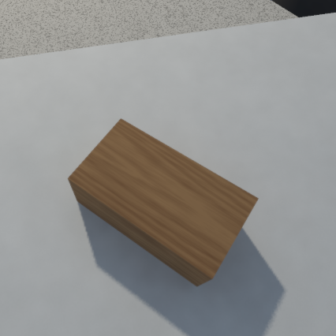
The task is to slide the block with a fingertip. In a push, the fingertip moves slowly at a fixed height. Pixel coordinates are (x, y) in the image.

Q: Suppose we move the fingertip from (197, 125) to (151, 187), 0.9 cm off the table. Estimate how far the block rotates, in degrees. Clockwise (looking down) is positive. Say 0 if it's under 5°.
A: -19
